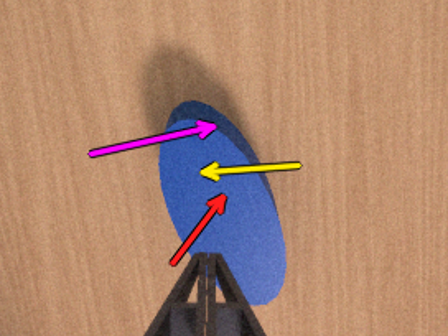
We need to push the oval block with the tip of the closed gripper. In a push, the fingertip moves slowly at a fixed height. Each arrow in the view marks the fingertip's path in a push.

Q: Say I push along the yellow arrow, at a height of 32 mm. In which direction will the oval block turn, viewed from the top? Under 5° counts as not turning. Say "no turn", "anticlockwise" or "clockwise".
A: anticlockwise
